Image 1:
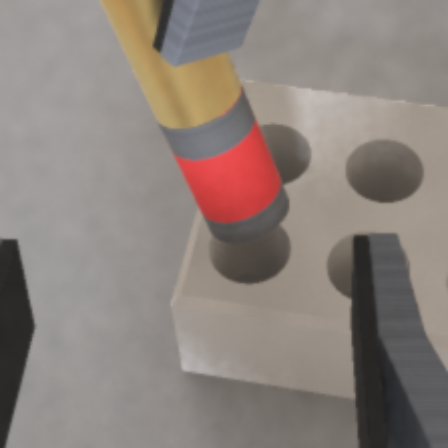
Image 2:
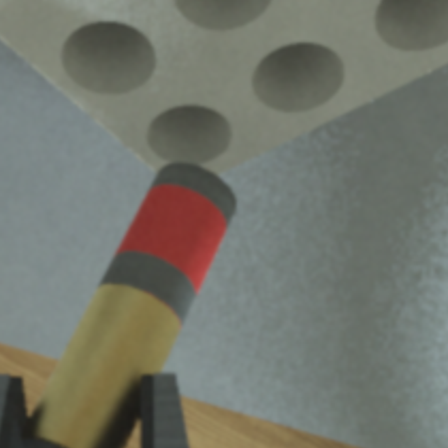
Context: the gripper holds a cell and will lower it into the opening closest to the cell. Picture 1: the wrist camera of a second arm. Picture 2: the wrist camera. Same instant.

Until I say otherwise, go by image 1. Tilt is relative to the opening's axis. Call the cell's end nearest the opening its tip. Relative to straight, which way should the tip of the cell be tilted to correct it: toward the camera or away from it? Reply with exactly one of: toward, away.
away

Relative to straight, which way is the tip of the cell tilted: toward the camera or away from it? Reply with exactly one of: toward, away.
toward

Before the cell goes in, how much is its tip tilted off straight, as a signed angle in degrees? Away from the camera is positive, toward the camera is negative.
-17°

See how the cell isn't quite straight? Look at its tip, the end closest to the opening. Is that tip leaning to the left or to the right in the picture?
Right

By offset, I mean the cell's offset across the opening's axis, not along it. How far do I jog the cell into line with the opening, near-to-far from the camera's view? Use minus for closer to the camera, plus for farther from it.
+1.2 mm

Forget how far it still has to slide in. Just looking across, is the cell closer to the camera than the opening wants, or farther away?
closer

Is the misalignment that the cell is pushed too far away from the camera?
No
